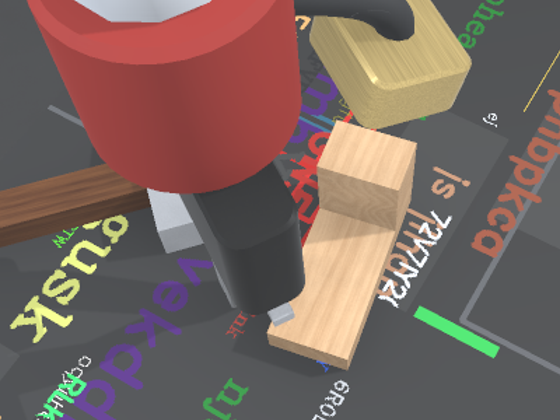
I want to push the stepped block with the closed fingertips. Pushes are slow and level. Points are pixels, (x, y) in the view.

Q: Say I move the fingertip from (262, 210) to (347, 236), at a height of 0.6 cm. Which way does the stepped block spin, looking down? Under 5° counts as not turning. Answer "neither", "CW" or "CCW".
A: neither

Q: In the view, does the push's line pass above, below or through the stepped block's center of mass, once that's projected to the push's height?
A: Through it

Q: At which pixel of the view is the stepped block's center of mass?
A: (352, 226)

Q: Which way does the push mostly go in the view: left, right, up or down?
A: right
